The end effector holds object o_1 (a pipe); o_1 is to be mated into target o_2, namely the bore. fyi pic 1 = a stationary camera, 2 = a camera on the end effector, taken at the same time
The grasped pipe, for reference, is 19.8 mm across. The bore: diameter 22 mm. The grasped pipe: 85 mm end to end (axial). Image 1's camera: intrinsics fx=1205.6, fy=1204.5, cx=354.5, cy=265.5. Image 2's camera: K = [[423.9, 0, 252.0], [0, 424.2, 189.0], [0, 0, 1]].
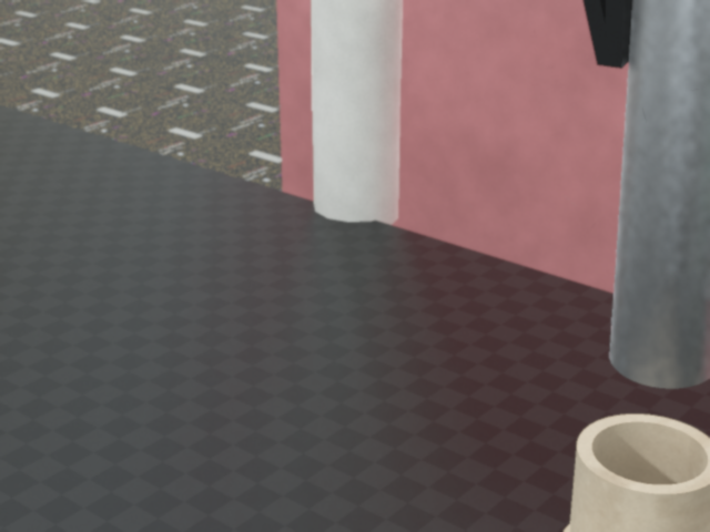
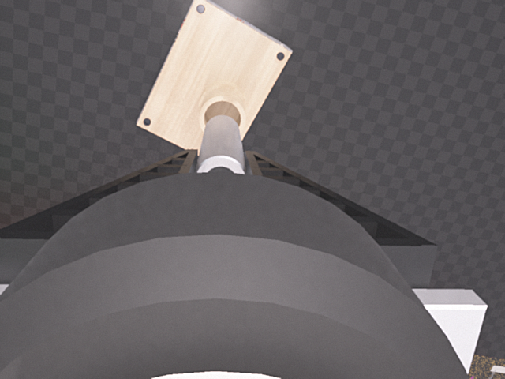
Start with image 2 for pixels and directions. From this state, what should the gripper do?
Tilt the pipe's back end 4.5° farther from the camera, pivoting on its leading end. Shift the pipe 0.26 cm closer to the camera. Then push it straight in.
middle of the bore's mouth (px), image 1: (649, 452)
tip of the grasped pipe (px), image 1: (663, 358)
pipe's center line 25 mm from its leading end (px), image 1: (673, 240)
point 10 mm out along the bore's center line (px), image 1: (654, 407)
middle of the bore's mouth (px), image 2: (222, 119)
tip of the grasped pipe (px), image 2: (222, 133)
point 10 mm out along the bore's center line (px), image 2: (222, 123)
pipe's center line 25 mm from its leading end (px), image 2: (221, 143)
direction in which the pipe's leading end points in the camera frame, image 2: [-0.06, -0.34, 0.94]
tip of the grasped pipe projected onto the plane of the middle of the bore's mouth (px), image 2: (222, 123)
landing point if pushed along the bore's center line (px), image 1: (652, 445)
